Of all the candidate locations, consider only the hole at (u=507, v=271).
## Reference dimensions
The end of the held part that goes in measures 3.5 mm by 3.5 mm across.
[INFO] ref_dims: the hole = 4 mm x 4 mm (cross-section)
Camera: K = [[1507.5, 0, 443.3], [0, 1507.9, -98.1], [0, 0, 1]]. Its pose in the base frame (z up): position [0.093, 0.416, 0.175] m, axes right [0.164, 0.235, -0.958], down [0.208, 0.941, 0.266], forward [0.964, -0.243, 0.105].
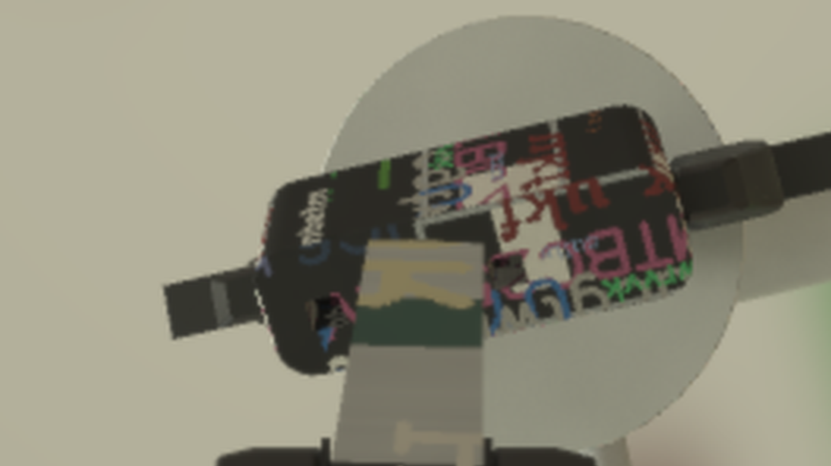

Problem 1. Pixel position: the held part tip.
[426, 255]

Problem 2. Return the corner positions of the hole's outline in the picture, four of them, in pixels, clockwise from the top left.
[486, 260], [520, 252], [529, 282], [495, 290]

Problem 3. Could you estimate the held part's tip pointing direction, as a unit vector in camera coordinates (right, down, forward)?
[0.02, -0.21, 0.98]

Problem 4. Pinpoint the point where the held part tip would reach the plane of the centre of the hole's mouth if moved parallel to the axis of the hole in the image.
[427, 171]

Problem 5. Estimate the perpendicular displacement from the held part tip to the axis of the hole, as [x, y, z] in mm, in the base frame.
[7.7, 12.6, -5.1]

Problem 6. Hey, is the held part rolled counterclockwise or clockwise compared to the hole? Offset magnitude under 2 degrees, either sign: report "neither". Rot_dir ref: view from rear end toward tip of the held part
Clockwise

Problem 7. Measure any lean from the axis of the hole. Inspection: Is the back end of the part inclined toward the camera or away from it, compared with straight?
The back end is inclined 5.7° toward the camera.

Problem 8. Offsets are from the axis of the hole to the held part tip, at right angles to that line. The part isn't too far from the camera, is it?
No, it isn't.

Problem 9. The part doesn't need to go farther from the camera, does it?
Yes, it does.

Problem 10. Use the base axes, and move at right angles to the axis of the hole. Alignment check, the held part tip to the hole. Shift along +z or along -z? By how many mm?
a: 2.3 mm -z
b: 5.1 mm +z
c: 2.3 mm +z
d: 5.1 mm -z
d

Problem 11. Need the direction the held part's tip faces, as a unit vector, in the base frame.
[0.90, -0.43, 0.03]

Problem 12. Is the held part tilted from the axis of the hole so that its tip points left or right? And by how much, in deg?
1.3 degrees right
